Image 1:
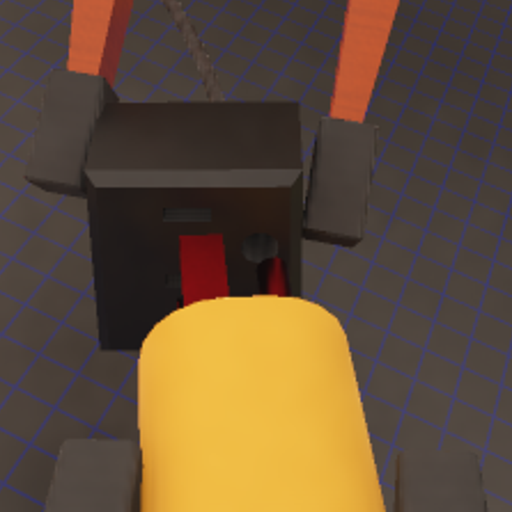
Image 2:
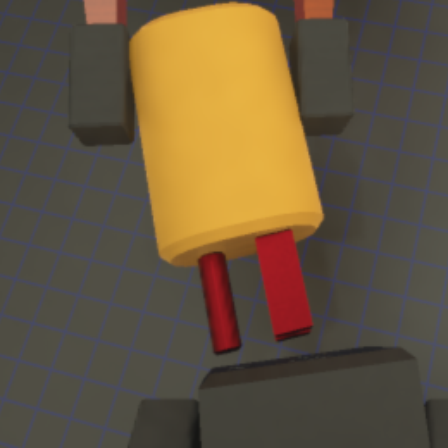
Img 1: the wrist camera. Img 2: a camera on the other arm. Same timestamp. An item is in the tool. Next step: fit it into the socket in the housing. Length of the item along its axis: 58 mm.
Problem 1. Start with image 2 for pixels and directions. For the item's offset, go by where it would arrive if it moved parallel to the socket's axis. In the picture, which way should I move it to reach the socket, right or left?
right

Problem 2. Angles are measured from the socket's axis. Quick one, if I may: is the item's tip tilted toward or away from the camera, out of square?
Toward

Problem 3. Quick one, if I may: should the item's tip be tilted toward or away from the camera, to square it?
Away

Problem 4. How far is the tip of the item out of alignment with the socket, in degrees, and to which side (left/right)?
6 degrees, right

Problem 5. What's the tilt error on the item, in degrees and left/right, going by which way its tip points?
6° right

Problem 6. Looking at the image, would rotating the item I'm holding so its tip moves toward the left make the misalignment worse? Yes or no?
No

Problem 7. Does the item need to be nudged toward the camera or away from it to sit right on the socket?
Toward it

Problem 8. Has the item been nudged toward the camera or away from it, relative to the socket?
Away from it
